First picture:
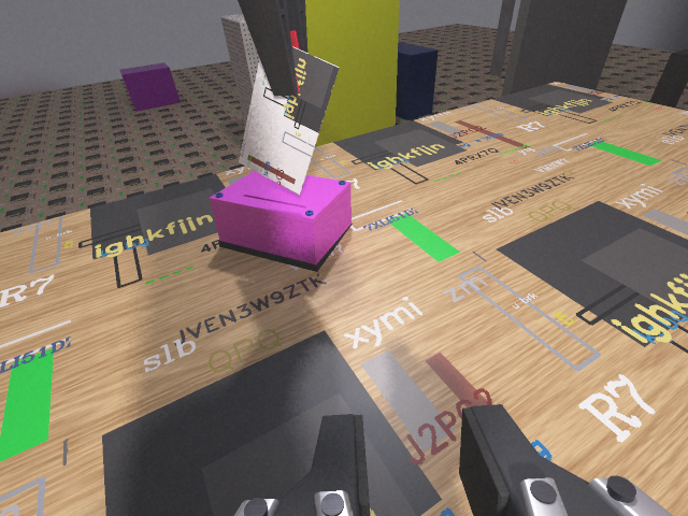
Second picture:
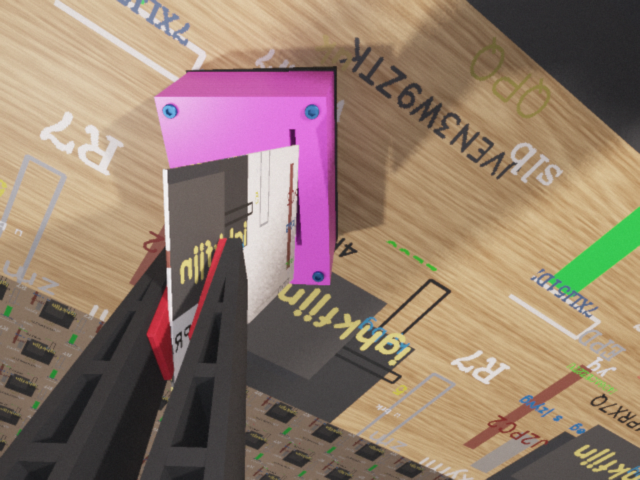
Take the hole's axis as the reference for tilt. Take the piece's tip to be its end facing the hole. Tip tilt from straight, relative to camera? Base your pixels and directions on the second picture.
14° away from the camera.

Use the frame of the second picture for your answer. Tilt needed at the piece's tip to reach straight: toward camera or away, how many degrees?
Toward, 14°

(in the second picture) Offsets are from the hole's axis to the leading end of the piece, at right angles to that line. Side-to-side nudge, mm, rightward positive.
-2 mm

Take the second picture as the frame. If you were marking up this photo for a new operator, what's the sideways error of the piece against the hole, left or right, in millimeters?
Right, 2 mm

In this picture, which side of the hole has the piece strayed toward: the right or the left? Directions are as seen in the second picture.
It has strayed toward the right.

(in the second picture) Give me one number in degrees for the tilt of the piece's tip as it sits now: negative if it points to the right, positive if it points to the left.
-15°
